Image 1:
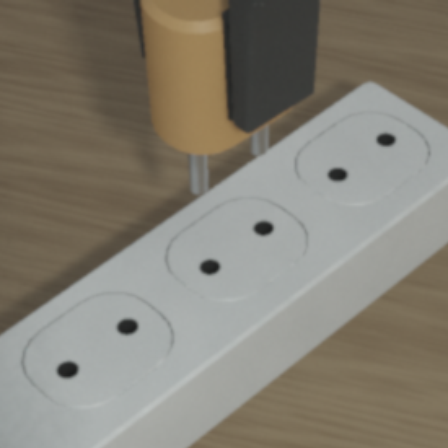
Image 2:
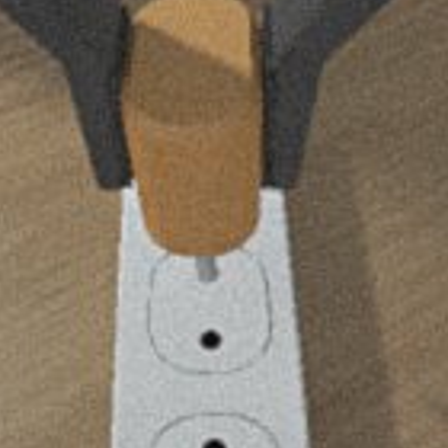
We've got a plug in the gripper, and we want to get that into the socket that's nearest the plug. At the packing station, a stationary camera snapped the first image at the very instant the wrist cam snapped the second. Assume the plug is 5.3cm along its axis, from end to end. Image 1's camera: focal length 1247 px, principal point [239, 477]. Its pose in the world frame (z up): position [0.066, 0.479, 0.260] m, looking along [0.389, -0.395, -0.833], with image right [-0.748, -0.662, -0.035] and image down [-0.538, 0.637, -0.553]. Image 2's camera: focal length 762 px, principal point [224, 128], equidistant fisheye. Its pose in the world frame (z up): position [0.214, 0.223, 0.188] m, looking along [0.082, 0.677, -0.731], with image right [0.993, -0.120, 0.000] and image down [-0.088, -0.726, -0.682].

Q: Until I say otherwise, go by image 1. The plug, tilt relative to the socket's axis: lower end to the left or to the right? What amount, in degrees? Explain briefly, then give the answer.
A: Lower end at [229, 169]
30 mm back along its center line: [226, 67]
If it were straight, that would be at [223, 65]
The difference has a component of 3.1 px to the right
At about 4.59 px/mm, that's 3.1 / 4.59 = 0.7 mm
Its top leans asin(0.7 / 30) = 1° that way, so its lower end points to the left
Answer: 1 degree left
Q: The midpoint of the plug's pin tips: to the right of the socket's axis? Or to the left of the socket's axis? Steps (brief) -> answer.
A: Lower end at [229, 169], socket at [237, 247]
Gap along the axis ≈ 27.1 mm
Pushed straight in, it lands at [233, 250]
Its miss has a component of 3.5 px to the left
Scale that way ≈ 3.9 px/mm
Offset = 3.5 / 3.9 = 0.9 mm
Answer: left
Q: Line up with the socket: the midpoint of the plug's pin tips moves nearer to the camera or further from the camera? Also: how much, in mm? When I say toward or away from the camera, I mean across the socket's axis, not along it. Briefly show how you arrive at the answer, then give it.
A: Image 1: lower end at [229, 169], socket at [237, 247]
Image 2: lower end at [207, 238], socket at [209, 305]
Let g be the gap along the axis, d the offset away from image 1's camera, and s the offset to the right in image 1
s ≈ -0.9 mm
In image 1 it looks 18.3 mm out along the axis: 0.7 g + 0.72 d = 18.3
In image 2 it looks 14.5 mm out along the axis: 0.5 g - 0.57 d - 0.65 s = 14.5
Solving: g = 26.9 mm, d = -0.8 mm
Answer: 0.8 mm further
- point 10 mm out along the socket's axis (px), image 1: [235, 219]
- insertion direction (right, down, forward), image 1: [0.04, 0.55, 0.83]
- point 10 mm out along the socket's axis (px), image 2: [209, 284]
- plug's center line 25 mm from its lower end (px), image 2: [200, 163]
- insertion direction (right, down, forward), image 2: [0.00, 0.68, 0.73]
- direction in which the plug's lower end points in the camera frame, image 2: [0.03, 0.68, 0.73]
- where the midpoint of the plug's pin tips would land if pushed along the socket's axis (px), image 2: [209, 301]
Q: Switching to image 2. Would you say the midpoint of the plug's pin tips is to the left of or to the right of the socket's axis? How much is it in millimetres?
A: 0.0 mm
